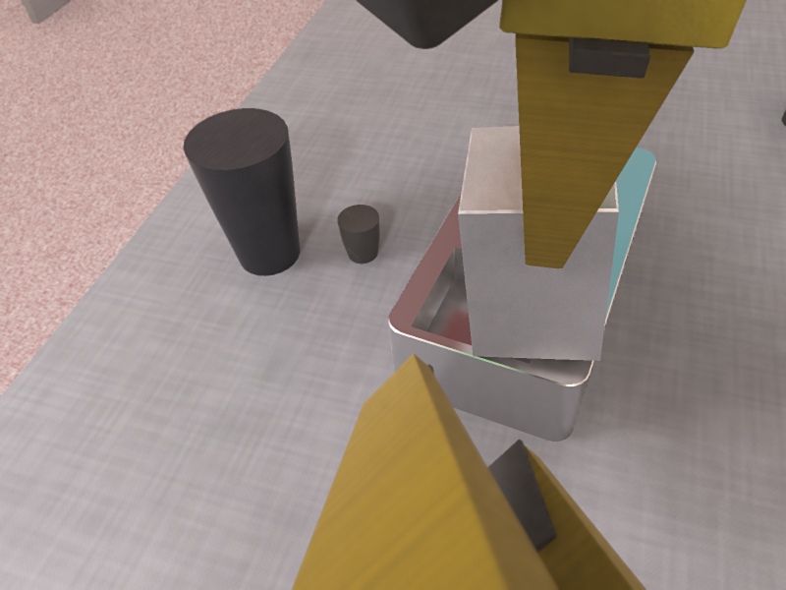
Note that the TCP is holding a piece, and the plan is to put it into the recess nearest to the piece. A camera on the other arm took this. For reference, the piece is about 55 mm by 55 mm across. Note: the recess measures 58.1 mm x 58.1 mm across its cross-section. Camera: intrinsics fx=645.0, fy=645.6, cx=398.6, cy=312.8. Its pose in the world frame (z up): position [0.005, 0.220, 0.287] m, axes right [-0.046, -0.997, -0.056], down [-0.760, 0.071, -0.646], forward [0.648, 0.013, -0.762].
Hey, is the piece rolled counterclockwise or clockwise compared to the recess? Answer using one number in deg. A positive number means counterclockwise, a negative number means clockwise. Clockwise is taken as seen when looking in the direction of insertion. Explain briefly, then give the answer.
Across its lower end, its midline runs from (479, 312) to (595, 314)
Matched to the recess, that would run from (482, 301) to (594, 325)
So it's rolled about 15° counterclockwise
Final answer: 15
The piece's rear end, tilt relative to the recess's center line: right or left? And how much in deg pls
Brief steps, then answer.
Lower end at (536, 313)
20 mm back along its center line: (536, 283)
If it were straight, that would be at (541, 284)
The difference has a component of 4.6 px left
At about 2.28 px/mm, that's 4.6 / 2.28 = 2.0 mm
Its rear end leans asin(2.0 / 20) = 6° that way, so its lower end points right
Final answer: 6 deg left
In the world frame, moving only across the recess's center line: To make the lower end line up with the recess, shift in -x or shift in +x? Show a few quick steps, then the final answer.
Move right ≈ -22.9 mm, along [-0.24, -0.97, 0.00]
Move away from the camera ≈ 7.6 mm, along [0.97, -0.24, 0.00]
x: -22.9 × -0.24 + 7.6 × 0.97 = 12.9 mm
Final answer: +x
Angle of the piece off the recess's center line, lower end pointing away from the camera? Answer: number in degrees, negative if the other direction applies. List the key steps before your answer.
Lower end at (536, 313)
20 mm back along its center line: (536, 283)
If it were straight, that would be at (541, 284)
The difference has a component of 0.7 px away from the camera
At about 1.63 px/mm, that's 0.7 / 1.63 = 0.4 mm
Its rear end leans asin(0.4 / 20) = 1° that way, so its lower end points toward the camera
Final answer: -1
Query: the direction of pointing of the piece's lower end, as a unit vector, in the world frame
[-0.04, -0.09, -0.99]
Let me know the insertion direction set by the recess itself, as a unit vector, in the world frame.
[0.00, 0.00, -1.00]
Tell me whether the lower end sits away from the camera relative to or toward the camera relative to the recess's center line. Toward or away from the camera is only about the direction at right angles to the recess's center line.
Toward
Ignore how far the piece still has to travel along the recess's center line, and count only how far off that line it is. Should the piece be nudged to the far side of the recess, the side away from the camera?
Yes
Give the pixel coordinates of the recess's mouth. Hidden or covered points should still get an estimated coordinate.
(489, 300)
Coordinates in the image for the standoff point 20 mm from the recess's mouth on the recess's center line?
(491, 272)
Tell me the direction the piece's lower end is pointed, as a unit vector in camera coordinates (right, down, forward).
[0.15, 0.67, 0.73]
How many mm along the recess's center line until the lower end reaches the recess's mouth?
3.4 mm
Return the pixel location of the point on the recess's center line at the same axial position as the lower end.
(489, 295)
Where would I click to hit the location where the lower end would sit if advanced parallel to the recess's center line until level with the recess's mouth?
(535, 318)
